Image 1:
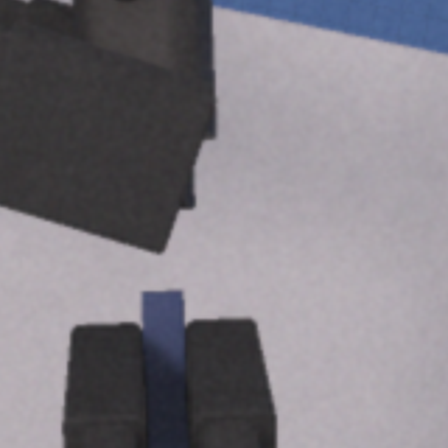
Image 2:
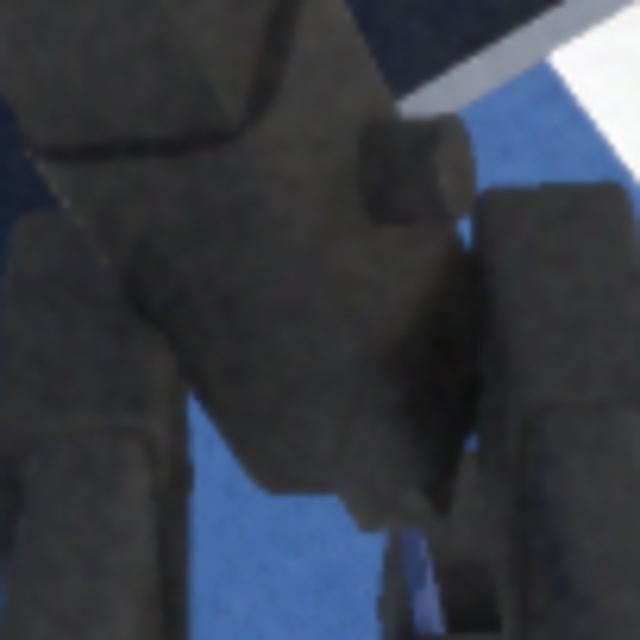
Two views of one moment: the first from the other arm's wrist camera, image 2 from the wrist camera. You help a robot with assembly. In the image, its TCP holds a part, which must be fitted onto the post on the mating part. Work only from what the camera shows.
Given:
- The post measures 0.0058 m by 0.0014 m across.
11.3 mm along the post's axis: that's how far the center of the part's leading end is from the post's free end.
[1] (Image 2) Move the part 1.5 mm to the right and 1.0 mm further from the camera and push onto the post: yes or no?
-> No. That move goes the wrong way. Swing the part's tail end 12° to the right, pivoting on its leading end. Turn it 15° anticlockwise, as seen from its tail end. Shift the part 1.5 mm to the left and 1.0 mm further from the camera. Then guide it straight on.
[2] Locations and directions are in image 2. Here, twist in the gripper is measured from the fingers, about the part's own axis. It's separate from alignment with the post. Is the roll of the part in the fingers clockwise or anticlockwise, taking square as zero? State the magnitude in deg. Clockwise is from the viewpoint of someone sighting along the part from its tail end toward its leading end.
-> clockwise, 15°
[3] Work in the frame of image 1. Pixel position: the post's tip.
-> [162, 291]
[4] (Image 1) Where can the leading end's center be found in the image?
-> [152, 210]
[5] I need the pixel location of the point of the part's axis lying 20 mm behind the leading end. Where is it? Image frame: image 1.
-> [145, 55]
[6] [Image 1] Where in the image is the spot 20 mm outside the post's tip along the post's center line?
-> [156, 142]
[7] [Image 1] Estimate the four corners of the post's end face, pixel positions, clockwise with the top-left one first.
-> [141, 291], [183, 289], [183, 292], [141, 293]
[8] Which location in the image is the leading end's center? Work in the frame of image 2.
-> [417, 463]
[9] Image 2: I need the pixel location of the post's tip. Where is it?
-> [414, 555]
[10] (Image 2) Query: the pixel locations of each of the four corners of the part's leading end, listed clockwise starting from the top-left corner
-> [388, 397], [475, 393], [448, 532], [358, 534]
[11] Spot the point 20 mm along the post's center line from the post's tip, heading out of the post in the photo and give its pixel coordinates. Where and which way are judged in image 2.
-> [373, 371]
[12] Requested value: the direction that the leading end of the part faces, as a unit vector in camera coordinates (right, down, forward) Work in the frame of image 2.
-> [0.35, 0.61, 0.71]
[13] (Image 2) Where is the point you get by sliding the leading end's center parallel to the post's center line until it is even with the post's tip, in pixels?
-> [438, 563]
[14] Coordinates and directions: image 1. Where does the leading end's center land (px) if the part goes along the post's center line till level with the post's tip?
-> [155, 294]
